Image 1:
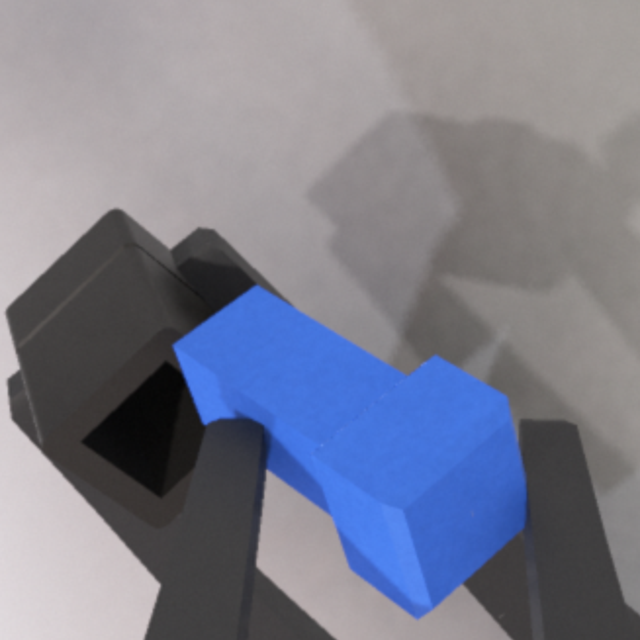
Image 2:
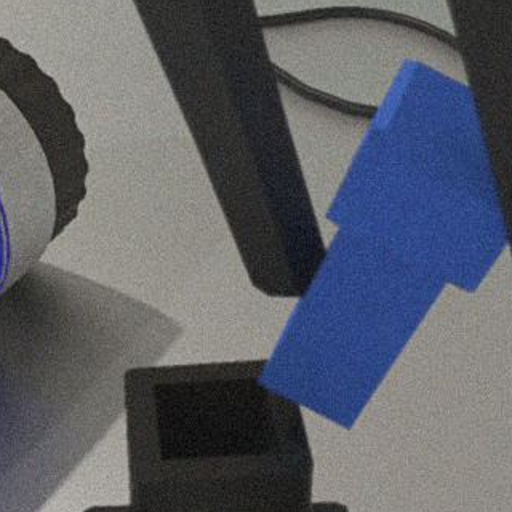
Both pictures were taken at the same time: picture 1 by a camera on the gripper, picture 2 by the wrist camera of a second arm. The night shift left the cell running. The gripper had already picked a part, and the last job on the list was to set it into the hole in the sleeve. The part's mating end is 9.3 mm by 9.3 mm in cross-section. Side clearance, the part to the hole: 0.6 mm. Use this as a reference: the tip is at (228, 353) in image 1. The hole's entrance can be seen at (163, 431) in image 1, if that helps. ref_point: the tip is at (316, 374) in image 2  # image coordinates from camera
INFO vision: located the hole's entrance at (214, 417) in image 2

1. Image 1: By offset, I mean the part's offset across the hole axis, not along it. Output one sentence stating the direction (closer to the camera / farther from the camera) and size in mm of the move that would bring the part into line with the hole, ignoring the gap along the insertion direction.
Move it 6 mm farther from the camera.
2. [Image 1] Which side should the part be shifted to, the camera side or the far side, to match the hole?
The far side, 6 mm.
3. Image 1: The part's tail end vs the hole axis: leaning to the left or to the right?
right
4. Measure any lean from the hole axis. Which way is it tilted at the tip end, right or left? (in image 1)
left
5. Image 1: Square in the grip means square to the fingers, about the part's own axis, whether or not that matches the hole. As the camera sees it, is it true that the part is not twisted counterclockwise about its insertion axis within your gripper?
No
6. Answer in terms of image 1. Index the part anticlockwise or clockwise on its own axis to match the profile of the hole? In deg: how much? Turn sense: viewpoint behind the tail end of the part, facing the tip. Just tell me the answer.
25° anticlockwise
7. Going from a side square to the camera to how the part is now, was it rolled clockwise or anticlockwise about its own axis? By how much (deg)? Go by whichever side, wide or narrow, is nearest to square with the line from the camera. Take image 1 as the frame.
27° clockwise
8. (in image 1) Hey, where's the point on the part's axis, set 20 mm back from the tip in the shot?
(376, 452)
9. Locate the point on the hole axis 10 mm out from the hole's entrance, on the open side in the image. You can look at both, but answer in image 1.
(189, 497)
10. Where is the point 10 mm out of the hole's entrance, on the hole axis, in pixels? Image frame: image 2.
(214, 329)
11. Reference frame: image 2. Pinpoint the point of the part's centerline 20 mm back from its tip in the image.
(407, 225)
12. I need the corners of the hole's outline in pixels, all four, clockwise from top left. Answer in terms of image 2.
(153, 384), (264, 377), (280, 452), (161, 460)
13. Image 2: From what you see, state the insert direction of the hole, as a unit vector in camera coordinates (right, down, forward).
[-0.01, 0.82, 0.58]
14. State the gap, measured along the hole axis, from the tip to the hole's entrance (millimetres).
2
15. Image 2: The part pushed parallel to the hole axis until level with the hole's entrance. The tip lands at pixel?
(315, 391)
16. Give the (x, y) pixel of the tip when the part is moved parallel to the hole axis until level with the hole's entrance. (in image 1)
(222, 341)
